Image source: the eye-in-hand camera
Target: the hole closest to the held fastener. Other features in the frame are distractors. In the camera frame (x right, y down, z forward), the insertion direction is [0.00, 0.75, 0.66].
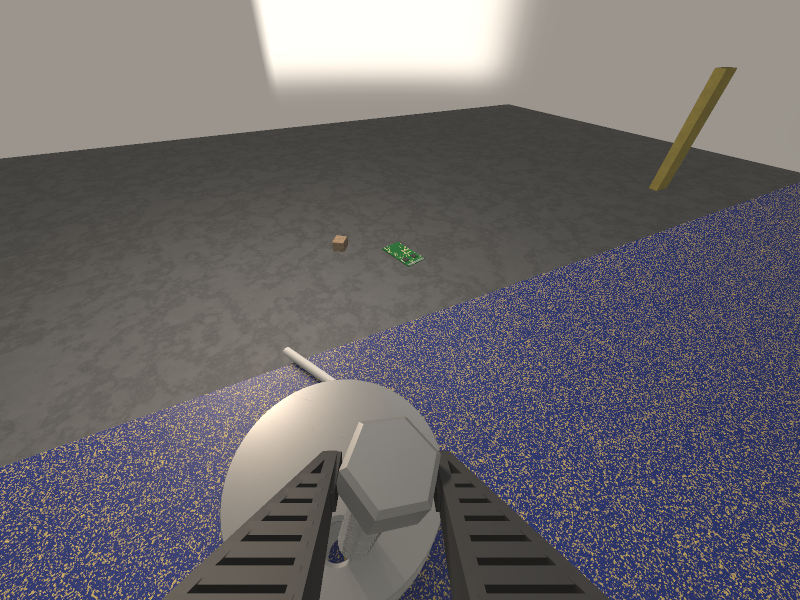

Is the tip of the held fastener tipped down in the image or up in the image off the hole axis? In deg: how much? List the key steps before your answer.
Tip at (355,539)
50 mm back along its center line: (371,505)
If it were straight, that would be at (346,502)
The difference has a component of 2.7 px down in the image
At about 3.23 px/mm, that's 2.7 / 3.23 = 0.8 mm
Its tail end leans asin(0.8 / 50) = 1° that way, so its tip points up in the image
Final answer: 1° up
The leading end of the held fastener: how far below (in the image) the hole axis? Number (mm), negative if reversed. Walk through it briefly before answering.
Tip at (355,539), hole at (338,540)
Gap along the axis ≈ 3.0 mm
Pushed straight in, it lands at (355,541)
Its miss has a component of 0.8 px down in the image
Scale that way ≈ 2.64 px/mm
Offset = 0.8 / 2.64 = 0.3 mm
Final answer: 0.3
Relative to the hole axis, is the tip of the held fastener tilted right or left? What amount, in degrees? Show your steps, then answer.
Tip at (355,539)
50 mm back along its center line: (371,505)
If it were straight, that would be at (346,502)
The difference has a component of 25.3 px right
At about 2.85 px/mm, that's 25.3 / 2.85 = 8.9 mm
Its tail end leans asin(8.9 / 50) = 10° that way, so its tip points left
Final answer: 10° left
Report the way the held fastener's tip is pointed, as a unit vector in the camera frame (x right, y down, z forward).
[-0.18, 0.73, 0.66]
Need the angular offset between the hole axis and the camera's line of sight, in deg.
14
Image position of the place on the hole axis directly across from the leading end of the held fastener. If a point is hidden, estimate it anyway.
(337,538)
